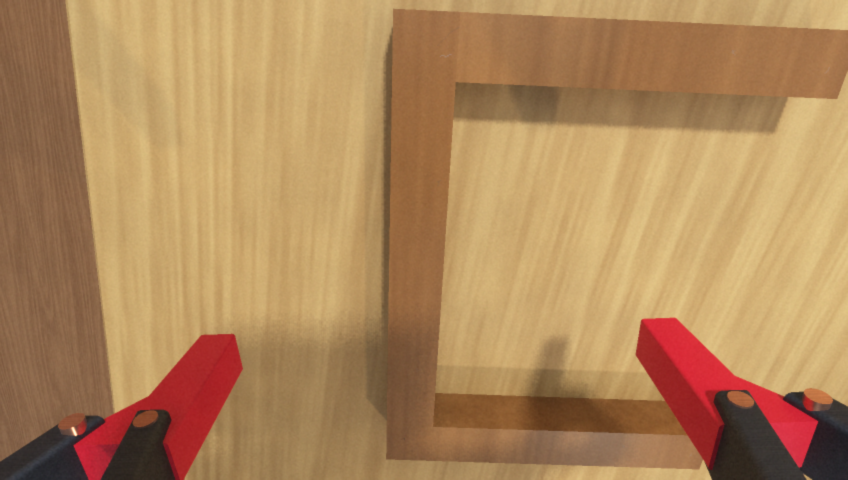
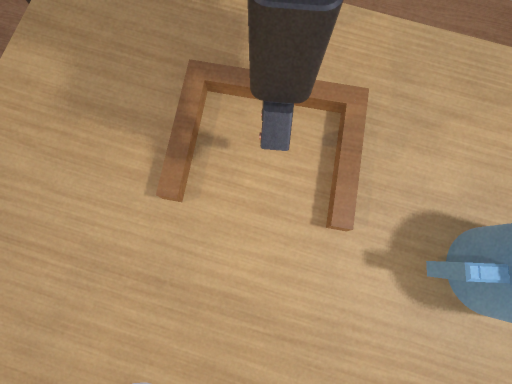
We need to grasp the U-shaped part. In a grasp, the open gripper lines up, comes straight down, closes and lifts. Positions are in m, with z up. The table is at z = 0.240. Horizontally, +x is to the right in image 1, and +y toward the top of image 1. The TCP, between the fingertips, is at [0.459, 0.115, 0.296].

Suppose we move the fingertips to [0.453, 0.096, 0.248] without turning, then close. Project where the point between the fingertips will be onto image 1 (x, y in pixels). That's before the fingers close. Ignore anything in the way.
[418, 310]

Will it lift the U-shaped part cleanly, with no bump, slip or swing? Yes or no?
Yes

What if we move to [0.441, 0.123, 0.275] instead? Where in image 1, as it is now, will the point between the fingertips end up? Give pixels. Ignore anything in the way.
[375, 283]

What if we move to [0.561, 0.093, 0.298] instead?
[794, 413]
